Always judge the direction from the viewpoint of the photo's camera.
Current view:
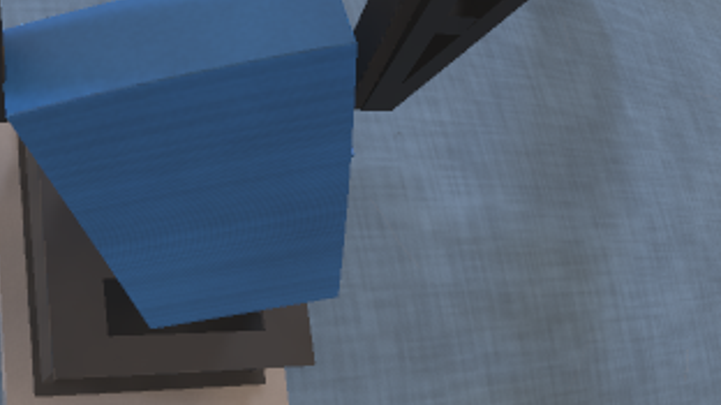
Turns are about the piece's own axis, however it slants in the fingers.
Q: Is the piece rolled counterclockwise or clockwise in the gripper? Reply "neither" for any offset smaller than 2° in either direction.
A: neither
